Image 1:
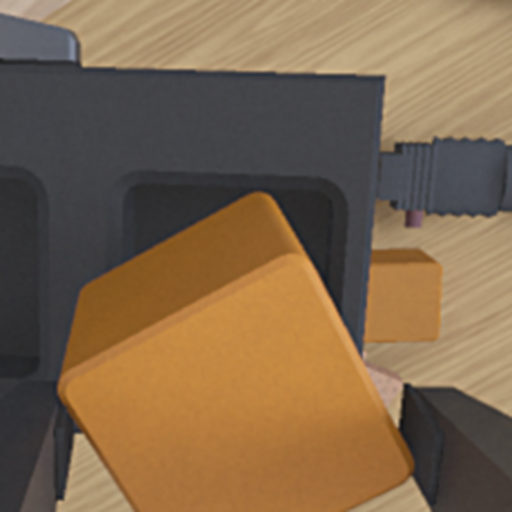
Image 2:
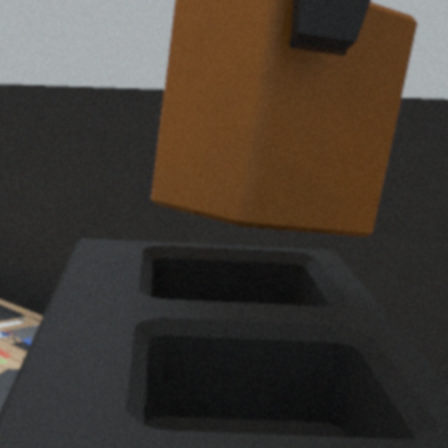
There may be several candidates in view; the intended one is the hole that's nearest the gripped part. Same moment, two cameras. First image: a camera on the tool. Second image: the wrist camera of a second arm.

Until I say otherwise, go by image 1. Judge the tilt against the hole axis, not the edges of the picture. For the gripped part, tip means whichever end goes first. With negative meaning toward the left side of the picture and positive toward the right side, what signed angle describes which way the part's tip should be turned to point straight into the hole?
+7°
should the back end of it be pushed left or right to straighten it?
left
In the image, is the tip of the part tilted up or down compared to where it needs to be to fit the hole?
up
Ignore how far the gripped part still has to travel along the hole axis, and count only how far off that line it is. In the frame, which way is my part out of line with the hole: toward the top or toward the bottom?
bottom
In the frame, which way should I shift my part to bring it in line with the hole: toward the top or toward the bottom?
top
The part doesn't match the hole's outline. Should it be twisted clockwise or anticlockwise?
clockwise
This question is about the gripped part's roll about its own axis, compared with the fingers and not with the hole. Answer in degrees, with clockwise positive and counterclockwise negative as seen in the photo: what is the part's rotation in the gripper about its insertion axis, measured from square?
-30°
